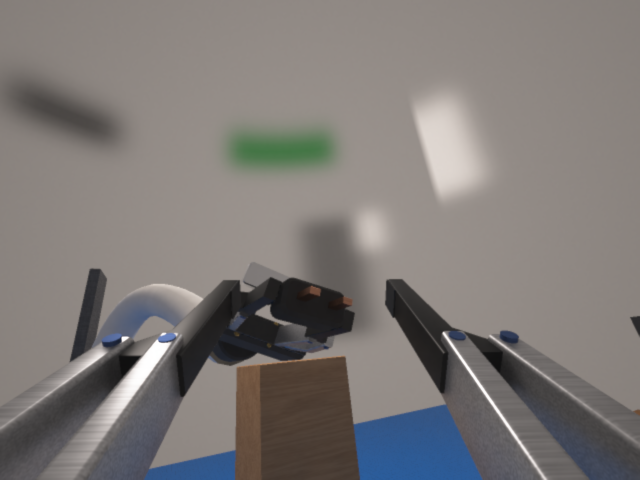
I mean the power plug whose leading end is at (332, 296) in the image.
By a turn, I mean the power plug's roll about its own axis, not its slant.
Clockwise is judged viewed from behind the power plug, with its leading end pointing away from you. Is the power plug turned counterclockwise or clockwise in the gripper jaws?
clockwise
